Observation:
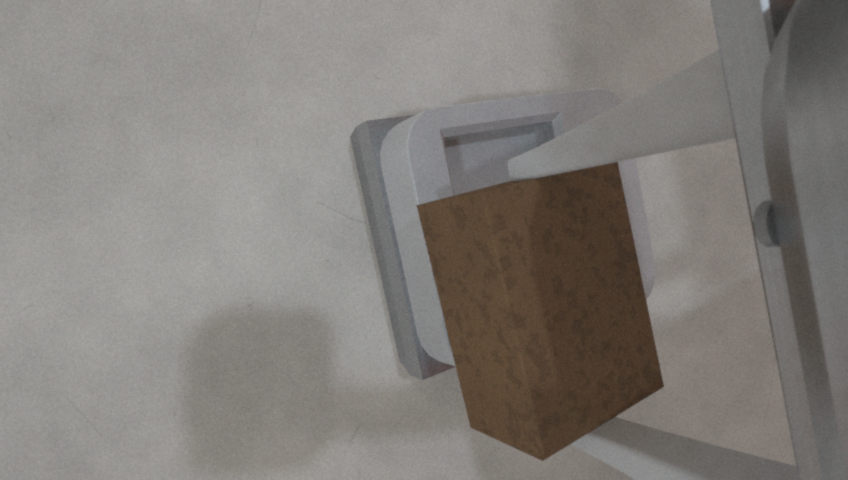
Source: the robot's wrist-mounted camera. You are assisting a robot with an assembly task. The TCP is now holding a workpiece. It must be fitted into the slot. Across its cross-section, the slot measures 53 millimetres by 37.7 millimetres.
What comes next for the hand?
Shift the workpiece 17.8 mm up in the image and 14.6 mm away from the camera. Then push it straight in.
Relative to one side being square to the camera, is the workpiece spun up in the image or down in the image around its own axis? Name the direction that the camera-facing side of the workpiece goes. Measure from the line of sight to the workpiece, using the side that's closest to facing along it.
down
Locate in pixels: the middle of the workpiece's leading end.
[505, 294]
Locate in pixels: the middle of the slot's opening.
[524, 223]
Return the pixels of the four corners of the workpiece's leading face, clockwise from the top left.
[415, 205], [538, 173], [581, 368], [469, 427]
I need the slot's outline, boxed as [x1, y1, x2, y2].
[447, 119, 591, 338]
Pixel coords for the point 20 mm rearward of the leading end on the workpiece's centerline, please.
[565, 298]
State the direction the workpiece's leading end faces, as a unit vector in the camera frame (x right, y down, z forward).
[-0.49, 0.04, 0.87]
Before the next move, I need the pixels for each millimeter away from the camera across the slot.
2.9
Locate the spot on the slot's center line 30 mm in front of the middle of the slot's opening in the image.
[612, 215]
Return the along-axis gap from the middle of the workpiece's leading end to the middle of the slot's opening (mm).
9.7 mm
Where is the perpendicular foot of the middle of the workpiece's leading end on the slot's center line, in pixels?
[549, 221]
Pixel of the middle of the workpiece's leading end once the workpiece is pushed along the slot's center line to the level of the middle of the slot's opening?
[482, 292]
